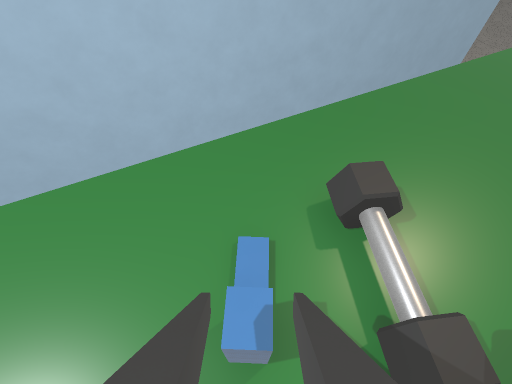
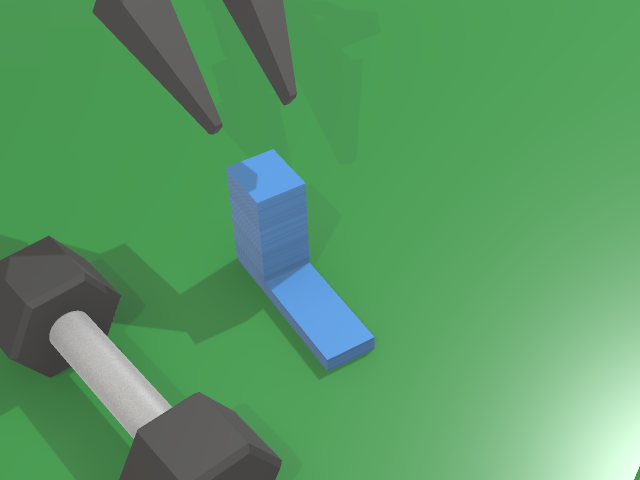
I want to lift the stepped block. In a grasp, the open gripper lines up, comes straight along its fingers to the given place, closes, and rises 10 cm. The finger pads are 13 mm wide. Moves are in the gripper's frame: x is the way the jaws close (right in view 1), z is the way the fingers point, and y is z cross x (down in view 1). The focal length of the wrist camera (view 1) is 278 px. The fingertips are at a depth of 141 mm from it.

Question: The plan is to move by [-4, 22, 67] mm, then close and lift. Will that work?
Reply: Yes.

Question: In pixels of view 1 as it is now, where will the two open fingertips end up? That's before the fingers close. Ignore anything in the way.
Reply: [218, 274] and [273, 274]

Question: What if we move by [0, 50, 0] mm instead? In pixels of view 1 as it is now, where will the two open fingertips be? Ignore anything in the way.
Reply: [212, 382] and [289, 382]

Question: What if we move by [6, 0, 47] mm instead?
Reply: [230, 260] and [292, 260]

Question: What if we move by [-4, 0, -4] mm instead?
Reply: [201, 308] and [286, 308]

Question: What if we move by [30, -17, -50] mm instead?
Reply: [280, 353] and [411, 353]
